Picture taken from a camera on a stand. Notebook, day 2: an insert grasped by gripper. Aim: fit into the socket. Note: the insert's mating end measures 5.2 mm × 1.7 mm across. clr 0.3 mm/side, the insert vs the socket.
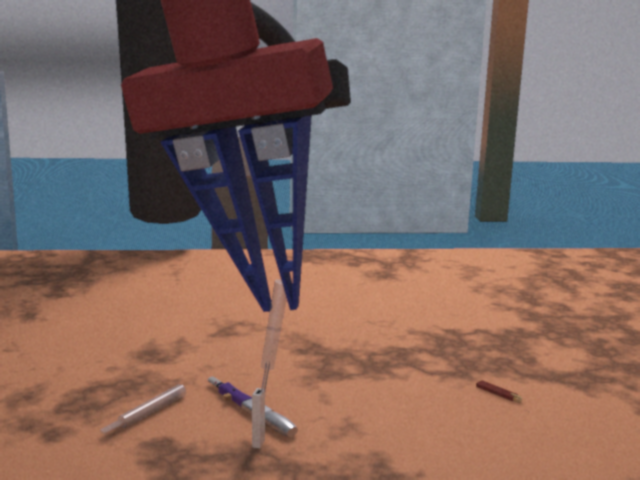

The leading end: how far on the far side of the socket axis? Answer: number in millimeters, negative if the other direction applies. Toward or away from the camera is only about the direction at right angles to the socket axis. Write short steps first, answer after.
Leading end at (263, 391), socket at (258, 391)
Gap along the axis ≈ 0.9 mm
Pushed straight in, it lands at (263, 393)
Its miss has a component of 1.4 px closer to the camera
Scale that way ≈ 0.81 px/mm
Offset = 1.4 / 0.81 = 1.7 mm
=> -1.7

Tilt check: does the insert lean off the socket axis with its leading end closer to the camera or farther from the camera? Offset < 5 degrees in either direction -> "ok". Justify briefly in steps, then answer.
If it were straight, the insert would be seen about 63° from end-on
It's seen about 66° from end-on
Its upper end leans 66 - 63 = 3° farther from the camera, so its leading end points closer to the camera
=> ok

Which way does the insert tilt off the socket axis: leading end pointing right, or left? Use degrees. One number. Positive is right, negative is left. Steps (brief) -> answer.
Leading end at (263, 391)
50 mm back along its center line: (277, 310)
If it were straight, that would be at (263, 310)
The difference has a component of 13.5 px right
At about 1.79 px/mm, that's 13.5 / 1.79 = 7.5 mm
Its upper end leans asin(7.5 / 50) = 9° that way, so its leading end points left
=> -9

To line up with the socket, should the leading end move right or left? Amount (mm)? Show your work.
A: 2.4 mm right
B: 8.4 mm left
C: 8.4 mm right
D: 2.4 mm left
Leading end at (263, 391), socket at (258, 391)
Gap along the axis ≈ 0.9 mm
Pushed straight in, it lands at (263, 393)
Its miss has a component of 4.2 px right
Scale that way ≈ 1.74 px/mm
Offset = 4.2 / 1.74 = 2.4 mm
=> D
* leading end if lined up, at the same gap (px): (258, 390)
